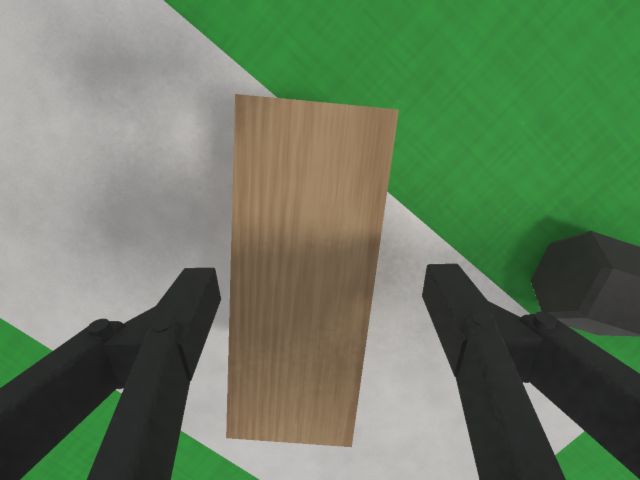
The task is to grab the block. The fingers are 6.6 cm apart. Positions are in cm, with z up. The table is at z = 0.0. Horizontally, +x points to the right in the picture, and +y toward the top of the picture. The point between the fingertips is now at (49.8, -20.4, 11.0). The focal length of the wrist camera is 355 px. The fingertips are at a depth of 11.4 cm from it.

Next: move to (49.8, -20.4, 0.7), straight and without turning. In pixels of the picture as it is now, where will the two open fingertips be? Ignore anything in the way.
(265, 219) and (375, 217)

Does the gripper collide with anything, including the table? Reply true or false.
true

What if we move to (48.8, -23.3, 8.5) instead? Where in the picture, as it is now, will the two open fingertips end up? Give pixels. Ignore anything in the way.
(215, 328) and (377, 325)

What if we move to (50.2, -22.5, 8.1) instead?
(249, 305) and (409, 302)
